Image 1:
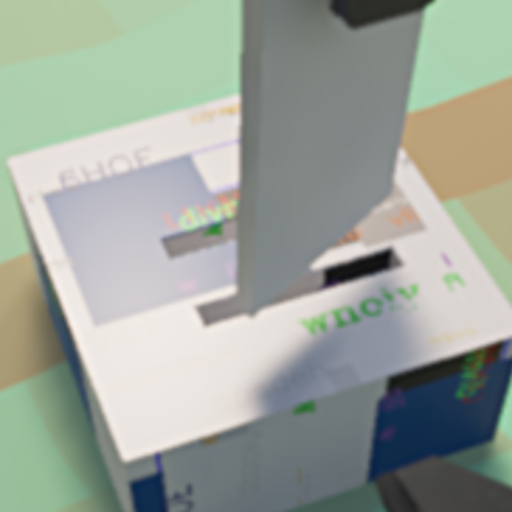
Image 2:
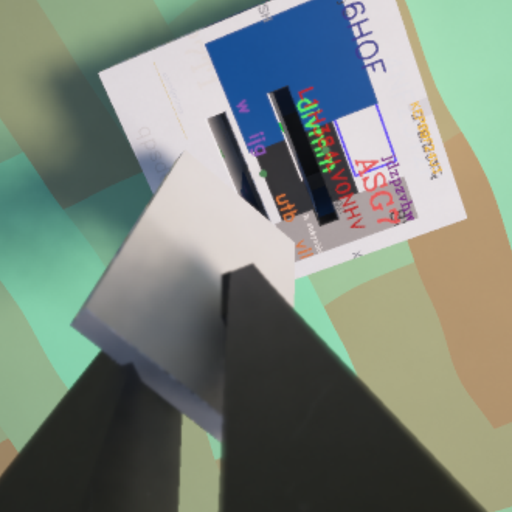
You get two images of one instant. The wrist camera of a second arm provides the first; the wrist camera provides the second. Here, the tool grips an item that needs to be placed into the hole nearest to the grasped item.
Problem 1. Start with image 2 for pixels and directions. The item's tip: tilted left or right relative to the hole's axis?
right
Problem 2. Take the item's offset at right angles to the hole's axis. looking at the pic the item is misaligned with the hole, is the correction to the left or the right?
to the right
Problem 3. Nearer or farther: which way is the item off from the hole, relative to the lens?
Farther
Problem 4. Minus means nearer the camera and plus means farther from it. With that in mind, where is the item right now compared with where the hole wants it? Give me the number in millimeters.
+2.4 mm
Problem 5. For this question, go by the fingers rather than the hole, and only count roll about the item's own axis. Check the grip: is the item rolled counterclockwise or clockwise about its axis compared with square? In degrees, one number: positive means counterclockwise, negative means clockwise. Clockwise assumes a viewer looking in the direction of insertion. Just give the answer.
27
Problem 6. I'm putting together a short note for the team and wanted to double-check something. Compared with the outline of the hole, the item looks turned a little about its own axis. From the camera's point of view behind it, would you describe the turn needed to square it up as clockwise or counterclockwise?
Clockwise
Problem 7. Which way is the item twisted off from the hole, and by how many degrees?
Counterclockwise, 27°
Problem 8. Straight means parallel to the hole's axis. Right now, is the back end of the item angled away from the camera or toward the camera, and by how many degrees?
Away from the camera, 2 degrees
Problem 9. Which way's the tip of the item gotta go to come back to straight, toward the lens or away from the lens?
Away
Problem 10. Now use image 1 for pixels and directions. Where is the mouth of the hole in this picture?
(300, 285)
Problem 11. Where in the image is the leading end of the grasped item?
(315, 250)
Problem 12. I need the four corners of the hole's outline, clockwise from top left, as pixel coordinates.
(194, 306), (392, 245), (405, 265), (204, 327)
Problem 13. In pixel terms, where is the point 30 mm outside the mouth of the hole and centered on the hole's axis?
(305, 156)
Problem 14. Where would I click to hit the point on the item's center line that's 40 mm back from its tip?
(336, 64)
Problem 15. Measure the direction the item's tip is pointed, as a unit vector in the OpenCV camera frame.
[0.02, 0.53, 0.85]
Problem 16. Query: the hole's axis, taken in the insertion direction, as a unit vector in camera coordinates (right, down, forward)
[0.05, 0.58, 0.81]
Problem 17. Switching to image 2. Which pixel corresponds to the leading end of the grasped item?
(236, 201)
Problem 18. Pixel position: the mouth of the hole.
(242, 181)
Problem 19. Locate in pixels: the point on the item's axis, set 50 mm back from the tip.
(211, 295)
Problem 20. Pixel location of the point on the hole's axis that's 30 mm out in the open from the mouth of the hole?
(239, 218)
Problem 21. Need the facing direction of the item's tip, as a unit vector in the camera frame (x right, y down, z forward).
[0.09, -0.31, 0.95]
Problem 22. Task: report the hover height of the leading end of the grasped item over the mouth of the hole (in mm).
10.4 mm
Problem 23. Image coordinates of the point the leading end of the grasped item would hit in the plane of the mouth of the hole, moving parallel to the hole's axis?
(237, 189)
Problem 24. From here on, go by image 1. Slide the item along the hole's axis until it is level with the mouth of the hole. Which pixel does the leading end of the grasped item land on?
(313, 291)
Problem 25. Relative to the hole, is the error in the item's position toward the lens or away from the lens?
Toward the lens
